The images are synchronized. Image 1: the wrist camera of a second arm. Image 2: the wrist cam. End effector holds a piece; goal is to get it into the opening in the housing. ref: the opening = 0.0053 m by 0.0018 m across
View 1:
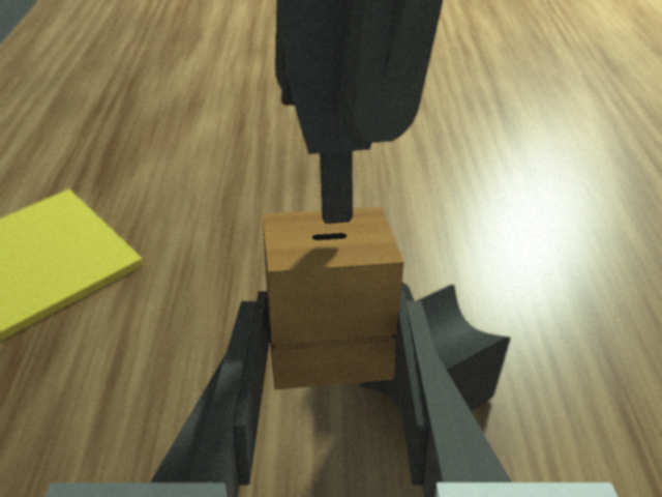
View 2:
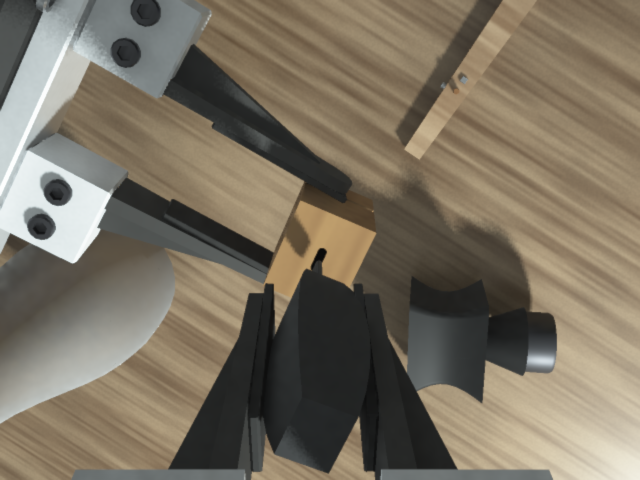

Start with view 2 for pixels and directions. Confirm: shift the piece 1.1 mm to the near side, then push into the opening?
No. Tilt the piece's rear end 3 degrees left, pivoting on its tip. Then make that move, and push it straight in.
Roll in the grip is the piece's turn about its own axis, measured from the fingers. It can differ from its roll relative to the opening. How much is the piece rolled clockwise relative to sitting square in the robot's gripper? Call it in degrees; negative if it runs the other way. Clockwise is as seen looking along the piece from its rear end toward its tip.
23
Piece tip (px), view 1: [337, 221]
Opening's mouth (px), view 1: [329, 236]
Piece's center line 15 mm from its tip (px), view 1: [335, 123]
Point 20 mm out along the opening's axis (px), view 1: [331, 107]
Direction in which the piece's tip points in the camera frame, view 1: [0.03, 0.85, 0.52]
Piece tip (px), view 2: [315, 270]
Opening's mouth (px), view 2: [318, 260]
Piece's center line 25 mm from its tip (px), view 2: [315, 331]
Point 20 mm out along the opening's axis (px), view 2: [312, 305]
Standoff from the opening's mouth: 2.5 mm
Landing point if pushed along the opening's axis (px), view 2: [316, 265]
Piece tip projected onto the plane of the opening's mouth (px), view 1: [337, 236]
